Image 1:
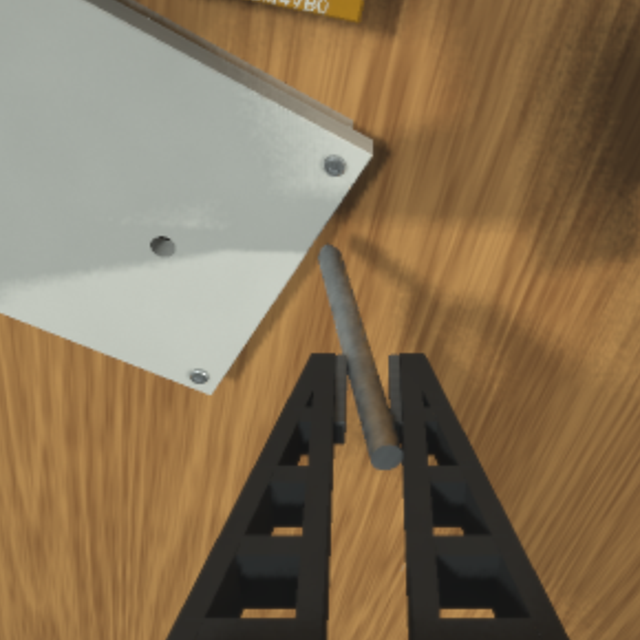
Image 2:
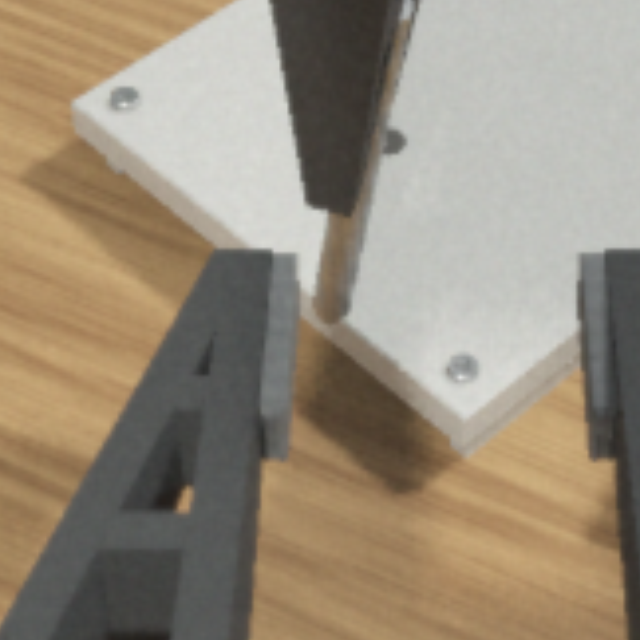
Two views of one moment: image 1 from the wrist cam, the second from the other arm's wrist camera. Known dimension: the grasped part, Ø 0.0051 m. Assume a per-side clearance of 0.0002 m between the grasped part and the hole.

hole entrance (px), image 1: [163, 246]
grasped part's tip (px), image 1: [328, 250]
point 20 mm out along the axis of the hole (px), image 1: [147, 306]
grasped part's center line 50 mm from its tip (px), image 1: [367, 390]
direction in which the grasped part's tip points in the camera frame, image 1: [-0.17, -0.60, 0.79]
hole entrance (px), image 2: [387, 141]
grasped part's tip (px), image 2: [329, 314]
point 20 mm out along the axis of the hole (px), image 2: [390, 37]
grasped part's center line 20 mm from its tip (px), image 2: [344, 237]
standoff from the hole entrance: 3.4 mm
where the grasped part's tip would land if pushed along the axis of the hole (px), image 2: [329, 331]
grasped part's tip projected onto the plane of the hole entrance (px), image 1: [328, 241]
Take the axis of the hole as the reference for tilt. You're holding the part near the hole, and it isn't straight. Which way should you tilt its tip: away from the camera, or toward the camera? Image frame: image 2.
toward
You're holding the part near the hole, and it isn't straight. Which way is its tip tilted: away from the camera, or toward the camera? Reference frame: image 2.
away
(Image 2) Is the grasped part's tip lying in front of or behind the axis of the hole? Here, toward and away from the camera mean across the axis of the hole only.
in front
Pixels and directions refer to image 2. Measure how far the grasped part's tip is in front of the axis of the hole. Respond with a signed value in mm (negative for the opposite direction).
34.8
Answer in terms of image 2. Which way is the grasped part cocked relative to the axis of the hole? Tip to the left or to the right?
left
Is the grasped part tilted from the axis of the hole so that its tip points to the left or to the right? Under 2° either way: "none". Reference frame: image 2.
left
